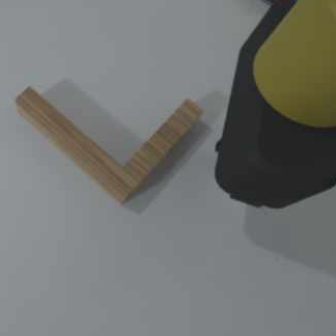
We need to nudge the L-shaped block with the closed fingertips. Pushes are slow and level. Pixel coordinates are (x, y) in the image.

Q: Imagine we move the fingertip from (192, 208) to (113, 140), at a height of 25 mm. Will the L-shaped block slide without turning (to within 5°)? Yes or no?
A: Yes
